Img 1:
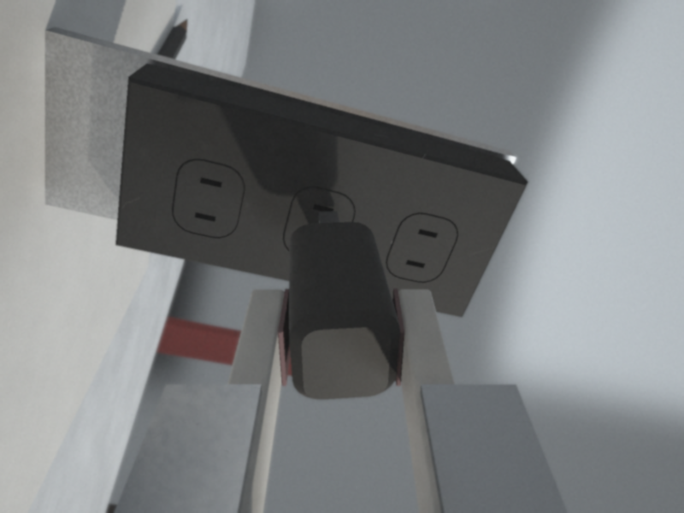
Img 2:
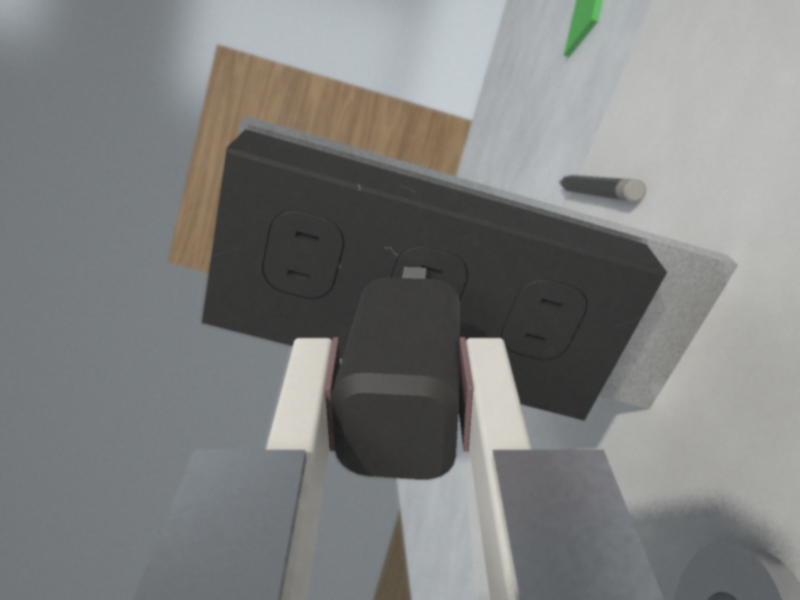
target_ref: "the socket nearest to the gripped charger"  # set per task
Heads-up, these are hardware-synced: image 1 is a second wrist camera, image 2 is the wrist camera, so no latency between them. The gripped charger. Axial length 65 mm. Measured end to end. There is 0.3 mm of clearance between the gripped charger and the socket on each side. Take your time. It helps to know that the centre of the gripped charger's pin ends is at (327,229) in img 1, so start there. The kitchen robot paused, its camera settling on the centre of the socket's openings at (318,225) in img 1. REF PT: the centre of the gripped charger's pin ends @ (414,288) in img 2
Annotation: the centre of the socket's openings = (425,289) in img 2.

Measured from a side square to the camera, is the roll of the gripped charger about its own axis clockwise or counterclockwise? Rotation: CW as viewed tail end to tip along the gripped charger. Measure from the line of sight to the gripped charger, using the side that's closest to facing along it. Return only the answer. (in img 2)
Counterclockwise

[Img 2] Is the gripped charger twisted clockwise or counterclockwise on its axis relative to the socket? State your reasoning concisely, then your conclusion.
Across its tip, its midline runs from (404,288) to (425,289)
Matched to the socket, that would run from (404,285) to (425,291)
So it's rolled about 16° counterclockwise
Final answer: Counterclockwise

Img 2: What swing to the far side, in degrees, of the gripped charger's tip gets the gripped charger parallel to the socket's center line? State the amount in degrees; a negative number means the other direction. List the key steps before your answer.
If it were straight, the gripped charger would be seen about 28° from end-on
It's seen about 28° from end-on
Its tail end leans 28 - 28 = 0°
Final answer: 0

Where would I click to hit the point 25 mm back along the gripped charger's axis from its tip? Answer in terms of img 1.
(333,270)

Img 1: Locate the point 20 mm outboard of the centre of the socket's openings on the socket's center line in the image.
(318,255)

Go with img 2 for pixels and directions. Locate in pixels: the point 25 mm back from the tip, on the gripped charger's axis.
(408,333)

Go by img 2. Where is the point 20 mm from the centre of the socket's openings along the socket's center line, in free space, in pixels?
(424,324)

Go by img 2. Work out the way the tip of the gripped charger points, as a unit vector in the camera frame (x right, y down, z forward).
[0.09, -0.47, 0.88]

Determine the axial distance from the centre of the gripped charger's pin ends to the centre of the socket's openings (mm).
1.5

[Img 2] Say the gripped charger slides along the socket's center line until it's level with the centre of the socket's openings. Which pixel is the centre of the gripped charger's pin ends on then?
(415,286)

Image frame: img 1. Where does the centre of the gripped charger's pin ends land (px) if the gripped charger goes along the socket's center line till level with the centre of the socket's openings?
(327,227)
